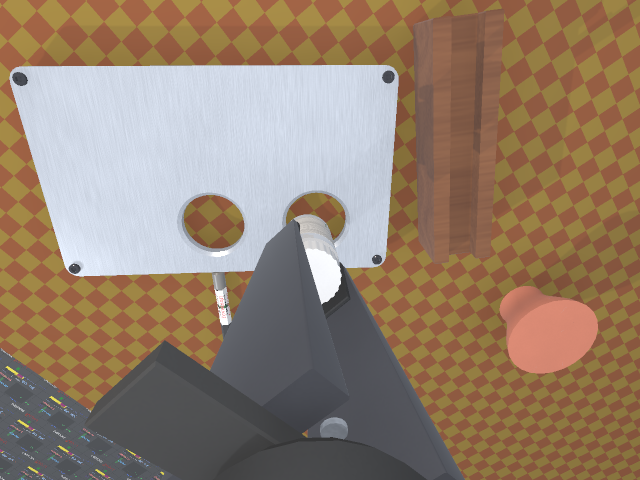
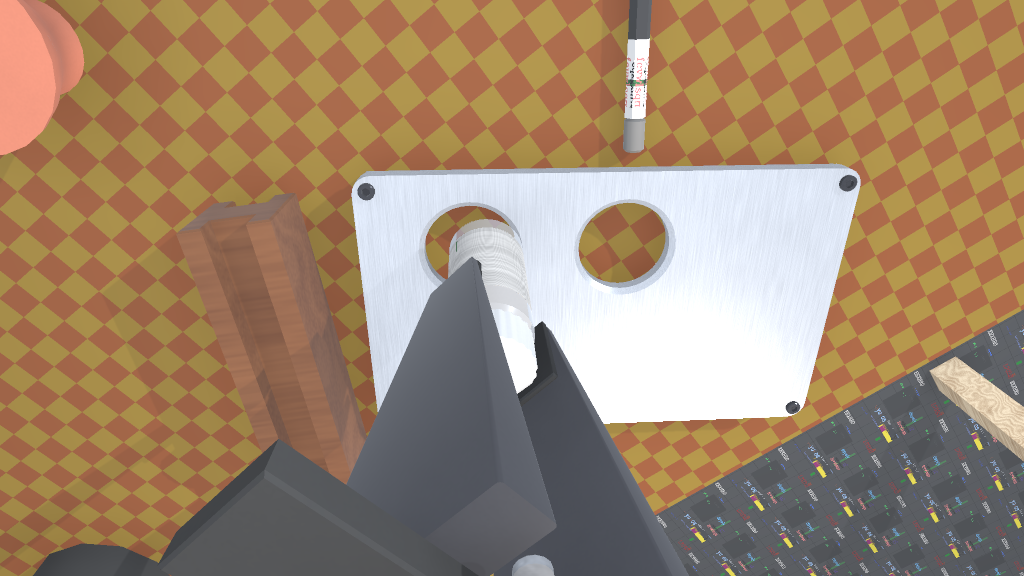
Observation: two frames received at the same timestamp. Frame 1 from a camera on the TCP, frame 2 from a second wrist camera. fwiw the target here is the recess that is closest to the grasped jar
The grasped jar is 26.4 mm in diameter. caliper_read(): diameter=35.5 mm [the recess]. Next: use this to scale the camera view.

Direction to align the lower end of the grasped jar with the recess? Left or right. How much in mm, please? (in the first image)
right, 6.0 mm
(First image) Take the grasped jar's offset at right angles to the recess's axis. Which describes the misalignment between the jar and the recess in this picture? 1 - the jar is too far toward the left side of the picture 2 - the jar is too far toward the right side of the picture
1
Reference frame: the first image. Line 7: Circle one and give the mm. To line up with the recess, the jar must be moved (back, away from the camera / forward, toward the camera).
Forward, toward the camera, 4.2 mm
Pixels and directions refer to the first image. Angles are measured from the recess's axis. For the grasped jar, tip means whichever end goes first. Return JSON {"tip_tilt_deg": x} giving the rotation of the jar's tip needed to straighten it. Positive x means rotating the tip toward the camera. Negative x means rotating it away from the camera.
{"tip_tilt_deg": 9}
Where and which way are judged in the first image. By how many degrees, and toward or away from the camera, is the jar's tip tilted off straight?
9 degrees, away from the camera.
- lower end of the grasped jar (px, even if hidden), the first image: (307, 236)
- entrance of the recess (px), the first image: (316, 223)
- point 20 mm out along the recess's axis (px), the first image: (318, 237)
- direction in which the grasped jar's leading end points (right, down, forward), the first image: [-0.05, -0.26, 0.96]
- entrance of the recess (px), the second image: (470, 252)
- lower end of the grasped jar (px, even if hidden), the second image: (485, 248)
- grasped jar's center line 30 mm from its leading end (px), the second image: (488, 296)
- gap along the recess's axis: 8.4 mm
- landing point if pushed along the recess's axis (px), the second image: (485, 240)
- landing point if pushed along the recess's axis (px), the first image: (306, 230)
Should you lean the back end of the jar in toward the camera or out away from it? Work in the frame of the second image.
toward
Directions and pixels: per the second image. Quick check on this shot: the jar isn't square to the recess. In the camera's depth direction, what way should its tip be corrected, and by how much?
Away from the camera, 9°
